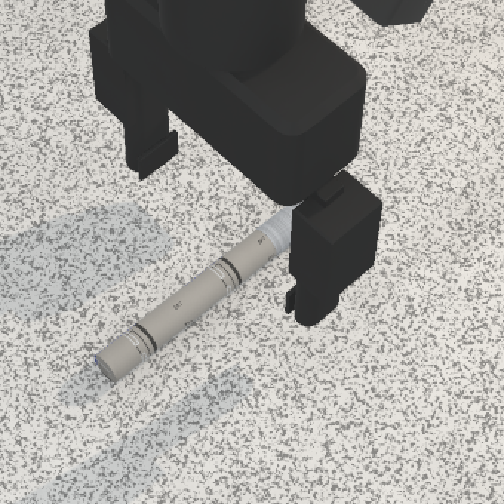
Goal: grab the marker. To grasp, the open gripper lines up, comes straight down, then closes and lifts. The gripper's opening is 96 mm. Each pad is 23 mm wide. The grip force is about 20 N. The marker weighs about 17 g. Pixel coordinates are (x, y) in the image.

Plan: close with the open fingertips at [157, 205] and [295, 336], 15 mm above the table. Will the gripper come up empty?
Yes.
